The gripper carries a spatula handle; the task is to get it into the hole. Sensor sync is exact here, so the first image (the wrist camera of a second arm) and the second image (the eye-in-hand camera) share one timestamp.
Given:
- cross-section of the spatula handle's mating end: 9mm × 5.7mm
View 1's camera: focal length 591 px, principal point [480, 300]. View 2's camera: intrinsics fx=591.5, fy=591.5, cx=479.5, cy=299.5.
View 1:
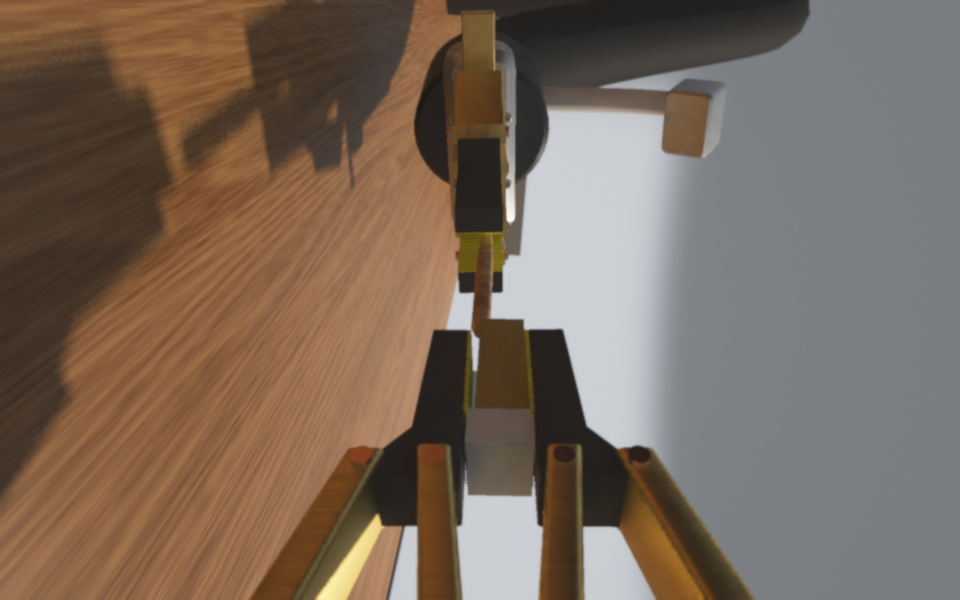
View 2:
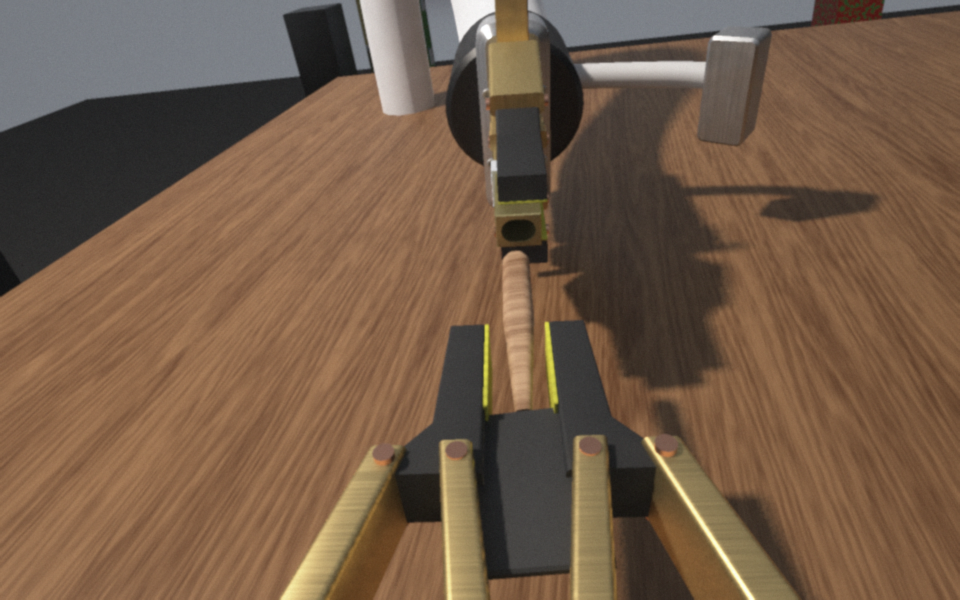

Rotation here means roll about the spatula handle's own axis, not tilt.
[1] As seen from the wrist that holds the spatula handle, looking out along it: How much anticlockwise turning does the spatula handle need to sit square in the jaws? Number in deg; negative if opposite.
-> -6
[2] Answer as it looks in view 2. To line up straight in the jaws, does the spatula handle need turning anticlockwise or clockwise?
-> Clockwise
